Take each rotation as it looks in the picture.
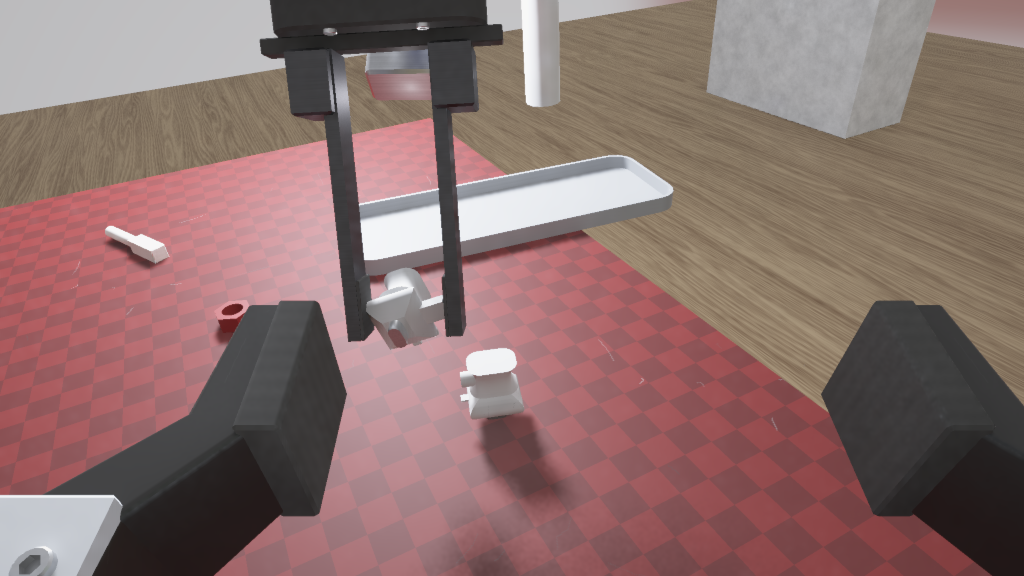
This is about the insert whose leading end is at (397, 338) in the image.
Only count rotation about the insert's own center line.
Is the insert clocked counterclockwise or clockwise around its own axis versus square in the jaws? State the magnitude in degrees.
17 degrees counterclockwise

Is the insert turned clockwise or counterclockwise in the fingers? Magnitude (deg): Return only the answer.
17 degrees counterclockwise
